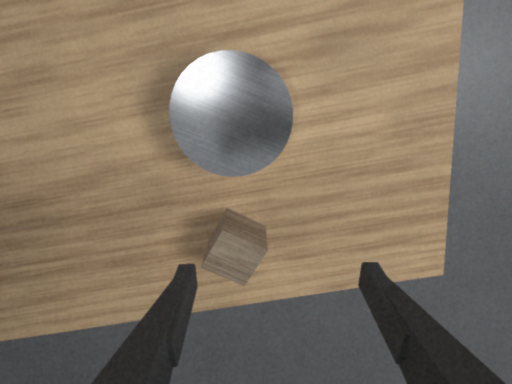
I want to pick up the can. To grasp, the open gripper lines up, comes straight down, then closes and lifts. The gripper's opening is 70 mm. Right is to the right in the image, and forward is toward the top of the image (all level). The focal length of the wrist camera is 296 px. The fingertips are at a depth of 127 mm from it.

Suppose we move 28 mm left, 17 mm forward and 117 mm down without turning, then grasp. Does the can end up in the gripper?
No.

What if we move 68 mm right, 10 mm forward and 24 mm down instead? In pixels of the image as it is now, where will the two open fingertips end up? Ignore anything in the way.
[341, 227] and [482, 226]

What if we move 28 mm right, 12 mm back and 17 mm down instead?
[261, 273] and [401, 271]
